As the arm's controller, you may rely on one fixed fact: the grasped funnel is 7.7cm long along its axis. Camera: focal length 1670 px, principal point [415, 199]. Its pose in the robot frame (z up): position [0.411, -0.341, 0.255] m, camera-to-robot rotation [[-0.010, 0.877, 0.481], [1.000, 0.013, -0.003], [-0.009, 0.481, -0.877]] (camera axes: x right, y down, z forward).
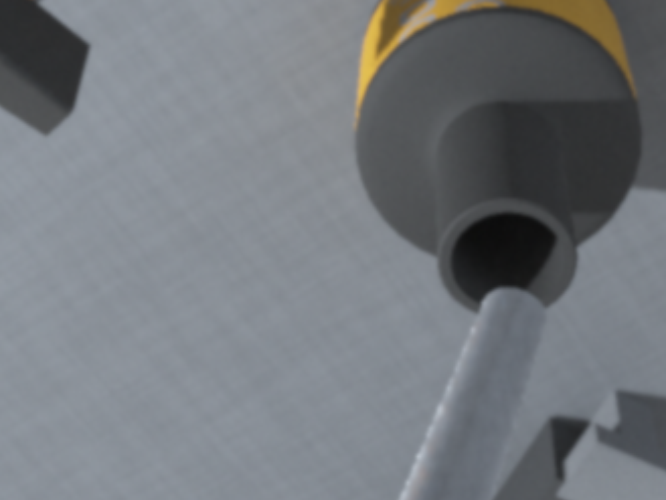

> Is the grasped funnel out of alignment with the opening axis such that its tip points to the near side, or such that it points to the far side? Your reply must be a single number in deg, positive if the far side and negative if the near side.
-10
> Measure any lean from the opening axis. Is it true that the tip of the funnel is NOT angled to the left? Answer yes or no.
yes
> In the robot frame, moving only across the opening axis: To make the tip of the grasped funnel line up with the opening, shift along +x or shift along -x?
+x
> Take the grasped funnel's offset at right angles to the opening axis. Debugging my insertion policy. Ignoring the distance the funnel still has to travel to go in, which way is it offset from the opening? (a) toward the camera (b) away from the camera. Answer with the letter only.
a
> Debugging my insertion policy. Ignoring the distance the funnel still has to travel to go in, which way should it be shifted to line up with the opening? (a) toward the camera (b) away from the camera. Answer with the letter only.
b
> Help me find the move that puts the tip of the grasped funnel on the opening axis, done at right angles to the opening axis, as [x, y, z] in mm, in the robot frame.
[7.5, 0.3, 0.0]
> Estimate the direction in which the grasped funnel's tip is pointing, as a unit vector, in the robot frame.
[-0.20, 0.28, -0.94]
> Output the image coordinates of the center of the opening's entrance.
[507, 261]
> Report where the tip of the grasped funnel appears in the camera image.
[514, 312]
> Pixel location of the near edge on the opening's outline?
[503, 212]
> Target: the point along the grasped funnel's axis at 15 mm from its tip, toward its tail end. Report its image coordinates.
[481, 403]
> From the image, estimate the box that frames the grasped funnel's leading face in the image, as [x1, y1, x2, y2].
[483, 287, 546, 336]
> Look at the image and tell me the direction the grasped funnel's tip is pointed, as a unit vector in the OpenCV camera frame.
[0.29, -0.62, 0.73]
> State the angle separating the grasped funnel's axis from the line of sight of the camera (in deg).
45 degrees
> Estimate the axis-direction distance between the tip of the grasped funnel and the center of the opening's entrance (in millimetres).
24 mm
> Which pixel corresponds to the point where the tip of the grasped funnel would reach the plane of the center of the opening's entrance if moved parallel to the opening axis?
[506, 211]
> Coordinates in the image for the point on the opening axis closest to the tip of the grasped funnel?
[515, 366]
